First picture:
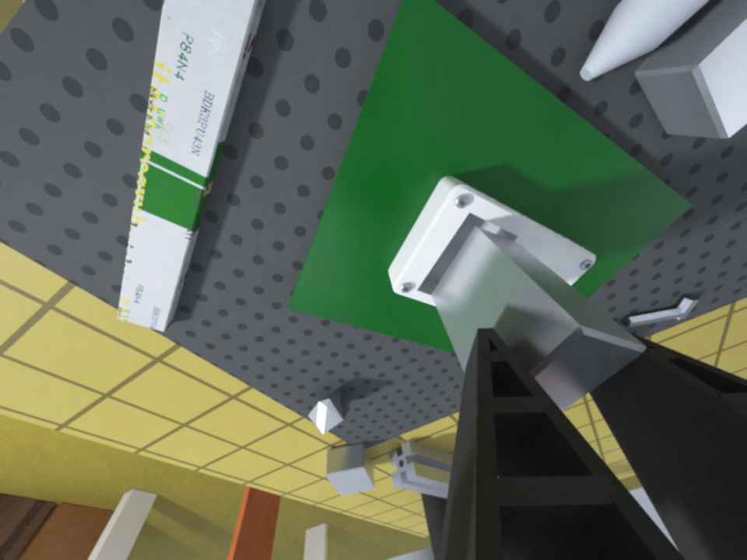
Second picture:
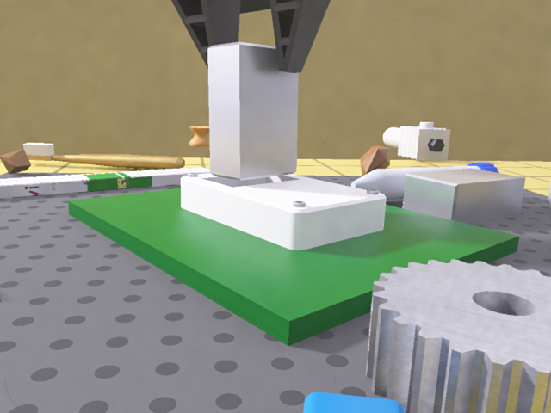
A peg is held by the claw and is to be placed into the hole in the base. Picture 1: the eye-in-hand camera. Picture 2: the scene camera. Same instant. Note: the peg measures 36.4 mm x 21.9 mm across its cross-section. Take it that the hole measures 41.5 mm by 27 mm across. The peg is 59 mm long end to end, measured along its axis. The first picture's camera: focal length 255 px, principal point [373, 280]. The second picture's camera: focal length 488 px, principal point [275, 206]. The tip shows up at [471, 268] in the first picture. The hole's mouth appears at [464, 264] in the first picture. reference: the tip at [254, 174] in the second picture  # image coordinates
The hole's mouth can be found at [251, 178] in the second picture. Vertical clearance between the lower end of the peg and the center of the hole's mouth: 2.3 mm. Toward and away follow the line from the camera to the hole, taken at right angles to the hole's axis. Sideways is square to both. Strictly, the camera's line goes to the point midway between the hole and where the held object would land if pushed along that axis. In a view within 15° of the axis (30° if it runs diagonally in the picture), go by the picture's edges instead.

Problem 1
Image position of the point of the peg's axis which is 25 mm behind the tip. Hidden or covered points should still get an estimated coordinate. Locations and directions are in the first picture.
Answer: [497, 304]
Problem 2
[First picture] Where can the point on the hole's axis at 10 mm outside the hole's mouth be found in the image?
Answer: [474, 276]
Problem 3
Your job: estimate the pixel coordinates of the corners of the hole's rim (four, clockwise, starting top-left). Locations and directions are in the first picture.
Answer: [469, 212], [518, 236], [461, 305], [416, 290]
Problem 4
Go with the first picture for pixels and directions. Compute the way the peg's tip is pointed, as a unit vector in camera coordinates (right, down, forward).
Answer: [-0.07, -0.55, 0.83]
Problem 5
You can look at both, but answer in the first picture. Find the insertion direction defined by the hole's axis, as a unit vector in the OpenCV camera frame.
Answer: [-0.10, -0.56, 0.82]
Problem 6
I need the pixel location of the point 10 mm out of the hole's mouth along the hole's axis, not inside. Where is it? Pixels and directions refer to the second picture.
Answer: [251, 158]
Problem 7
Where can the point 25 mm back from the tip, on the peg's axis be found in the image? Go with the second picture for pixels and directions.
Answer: [254, 122]
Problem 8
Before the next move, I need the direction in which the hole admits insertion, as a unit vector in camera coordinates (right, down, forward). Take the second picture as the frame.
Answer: [-0.03, 0.97, 0.23]
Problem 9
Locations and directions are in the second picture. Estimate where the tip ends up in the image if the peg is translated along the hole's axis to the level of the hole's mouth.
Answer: [254, 179]
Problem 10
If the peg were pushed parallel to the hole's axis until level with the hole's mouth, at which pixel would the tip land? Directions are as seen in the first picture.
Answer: [469, 266]
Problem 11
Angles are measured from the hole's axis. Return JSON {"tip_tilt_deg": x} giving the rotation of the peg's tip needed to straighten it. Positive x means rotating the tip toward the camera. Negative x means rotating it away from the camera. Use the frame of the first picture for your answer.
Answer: {"tip_tilt_deg": 2}
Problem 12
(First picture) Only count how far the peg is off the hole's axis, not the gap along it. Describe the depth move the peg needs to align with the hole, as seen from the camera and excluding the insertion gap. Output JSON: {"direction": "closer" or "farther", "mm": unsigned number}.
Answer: {"direction": "closer", "mm": 2.2}
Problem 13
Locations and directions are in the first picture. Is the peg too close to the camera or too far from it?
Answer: Too far
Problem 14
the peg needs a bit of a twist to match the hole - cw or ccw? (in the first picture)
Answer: cw
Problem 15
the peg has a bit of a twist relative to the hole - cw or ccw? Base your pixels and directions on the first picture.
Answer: ccw
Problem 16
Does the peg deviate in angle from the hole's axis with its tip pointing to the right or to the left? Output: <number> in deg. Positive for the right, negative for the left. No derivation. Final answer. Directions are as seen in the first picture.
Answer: 1
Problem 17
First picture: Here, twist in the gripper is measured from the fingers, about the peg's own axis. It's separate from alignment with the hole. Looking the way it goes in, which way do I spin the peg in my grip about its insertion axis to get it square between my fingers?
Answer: Counterclockwise
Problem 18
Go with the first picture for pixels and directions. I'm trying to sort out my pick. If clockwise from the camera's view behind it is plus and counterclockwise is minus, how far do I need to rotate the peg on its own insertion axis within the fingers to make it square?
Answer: -22°
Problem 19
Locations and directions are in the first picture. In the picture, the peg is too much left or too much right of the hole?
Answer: Too much right
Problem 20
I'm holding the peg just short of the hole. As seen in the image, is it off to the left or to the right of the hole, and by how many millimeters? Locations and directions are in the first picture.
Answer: To the right, 1.0 mm
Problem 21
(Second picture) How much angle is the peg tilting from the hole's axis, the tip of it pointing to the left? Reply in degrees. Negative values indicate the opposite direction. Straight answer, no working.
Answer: -1
